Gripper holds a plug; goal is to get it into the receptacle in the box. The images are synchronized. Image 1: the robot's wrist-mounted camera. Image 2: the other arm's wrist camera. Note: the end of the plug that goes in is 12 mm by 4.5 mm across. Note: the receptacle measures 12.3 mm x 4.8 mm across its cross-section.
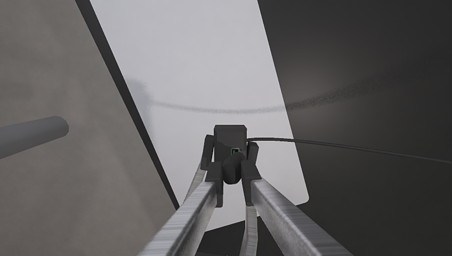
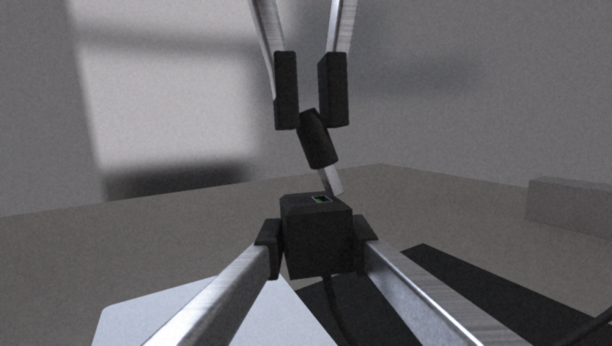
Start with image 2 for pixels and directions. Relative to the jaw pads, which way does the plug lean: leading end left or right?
Right
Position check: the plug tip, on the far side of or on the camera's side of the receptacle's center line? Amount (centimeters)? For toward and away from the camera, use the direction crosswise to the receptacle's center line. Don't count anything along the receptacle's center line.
0.04 cm to the far side
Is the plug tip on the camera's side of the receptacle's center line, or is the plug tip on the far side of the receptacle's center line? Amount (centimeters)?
0.04 cm to the far side
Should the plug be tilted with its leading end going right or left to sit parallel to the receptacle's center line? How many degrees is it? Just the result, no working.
18° left
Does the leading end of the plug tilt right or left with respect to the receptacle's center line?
Right
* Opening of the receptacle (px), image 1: (235, 157)
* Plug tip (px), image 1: (242, 159)
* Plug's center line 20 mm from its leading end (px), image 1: (235, 167)
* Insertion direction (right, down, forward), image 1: [0.00, -0.13, 0.99]
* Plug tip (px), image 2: (335, 192)
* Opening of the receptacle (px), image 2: (321, 198)
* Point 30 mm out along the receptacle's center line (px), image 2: (317, 123)
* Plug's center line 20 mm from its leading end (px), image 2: (317, 146)
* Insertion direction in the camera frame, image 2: [0.06, 0.99, 0.09]
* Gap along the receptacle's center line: 0.21 cm
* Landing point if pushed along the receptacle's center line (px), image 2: (335, 198)
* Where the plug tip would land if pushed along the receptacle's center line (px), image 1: (242, 158)
